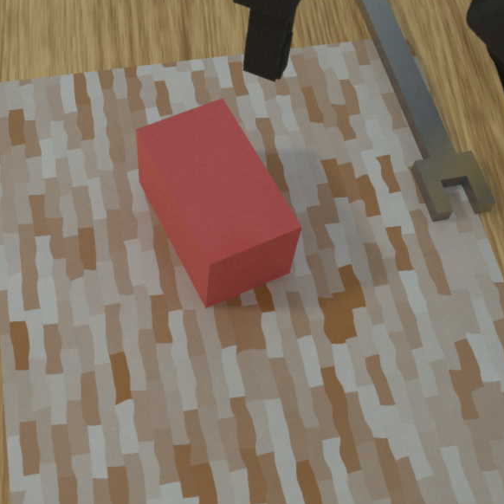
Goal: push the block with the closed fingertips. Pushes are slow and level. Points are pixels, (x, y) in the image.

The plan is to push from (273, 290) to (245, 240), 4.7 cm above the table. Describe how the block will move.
It slides along with almost no turn.
